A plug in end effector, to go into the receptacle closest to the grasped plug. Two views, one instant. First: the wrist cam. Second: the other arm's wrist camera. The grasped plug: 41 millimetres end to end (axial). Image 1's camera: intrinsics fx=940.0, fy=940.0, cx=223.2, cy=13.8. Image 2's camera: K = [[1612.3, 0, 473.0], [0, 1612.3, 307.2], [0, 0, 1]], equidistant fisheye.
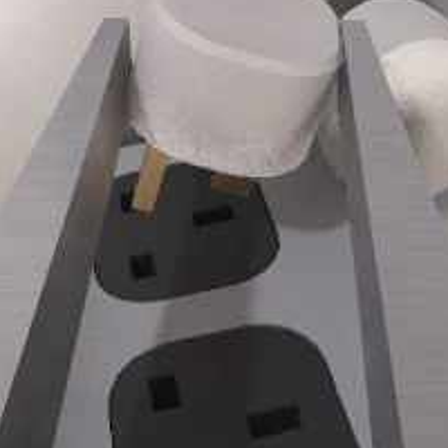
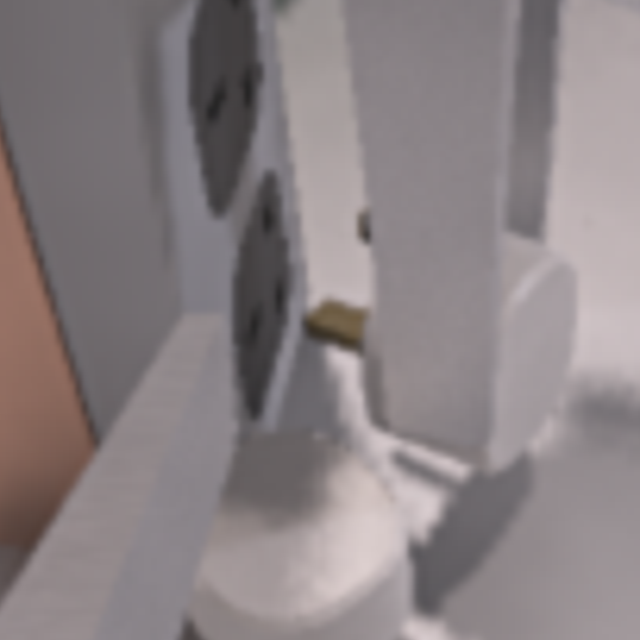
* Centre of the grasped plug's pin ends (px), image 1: x=194, y=179
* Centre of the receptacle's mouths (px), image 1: x=180, y=222
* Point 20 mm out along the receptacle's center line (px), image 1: x=168, y=147
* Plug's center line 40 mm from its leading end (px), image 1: x=250, y=11
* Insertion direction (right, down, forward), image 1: [0.10, 0.89, 0.45]
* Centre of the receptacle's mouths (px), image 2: x=263, y=296
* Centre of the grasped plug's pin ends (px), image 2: x=336, y=295
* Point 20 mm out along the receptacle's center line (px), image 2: x=365, y=306
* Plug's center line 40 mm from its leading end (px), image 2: x=528, y=364
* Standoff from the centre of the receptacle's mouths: 15.5 mm
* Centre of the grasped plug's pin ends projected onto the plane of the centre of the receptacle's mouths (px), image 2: x=254, y=287
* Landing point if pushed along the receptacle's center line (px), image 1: x=202, y=238
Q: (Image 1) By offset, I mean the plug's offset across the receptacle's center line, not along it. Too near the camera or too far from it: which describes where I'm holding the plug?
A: Too near the camera.
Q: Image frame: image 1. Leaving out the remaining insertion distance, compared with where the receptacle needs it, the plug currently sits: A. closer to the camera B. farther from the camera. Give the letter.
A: A
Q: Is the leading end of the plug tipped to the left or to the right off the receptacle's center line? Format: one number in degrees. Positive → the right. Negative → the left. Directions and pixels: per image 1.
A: -21
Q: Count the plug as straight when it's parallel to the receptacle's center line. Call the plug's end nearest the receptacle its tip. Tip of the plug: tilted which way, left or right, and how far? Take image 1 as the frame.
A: 21° to the left
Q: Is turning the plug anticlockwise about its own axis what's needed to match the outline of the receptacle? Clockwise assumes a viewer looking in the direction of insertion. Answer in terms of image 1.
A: Yes
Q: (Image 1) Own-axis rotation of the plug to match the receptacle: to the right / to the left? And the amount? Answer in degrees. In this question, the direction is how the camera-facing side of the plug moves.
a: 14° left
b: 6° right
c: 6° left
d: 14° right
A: d
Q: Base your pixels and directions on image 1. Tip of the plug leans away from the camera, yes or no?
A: Yes
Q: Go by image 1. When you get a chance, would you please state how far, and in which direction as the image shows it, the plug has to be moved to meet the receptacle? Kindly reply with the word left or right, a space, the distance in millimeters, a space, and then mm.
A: left 4.3 mm
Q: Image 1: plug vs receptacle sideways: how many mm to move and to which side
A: 4.3 mm, left
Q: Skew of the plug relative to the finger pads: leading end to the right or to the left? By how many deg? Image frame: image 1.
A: Left, 17°
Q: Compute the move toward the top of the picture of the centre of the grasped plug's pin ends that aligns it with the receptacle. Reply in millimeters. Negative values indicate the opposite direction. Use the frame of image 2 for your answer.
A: -1.5
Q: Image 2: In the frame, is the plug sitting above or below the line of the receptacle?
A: Above
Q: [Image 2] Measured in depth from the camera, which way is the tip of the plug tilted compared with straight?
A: Away from the camera
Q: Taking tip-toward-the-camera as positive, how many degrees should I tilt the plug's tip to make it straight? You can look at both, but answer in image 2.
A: 17 degrees
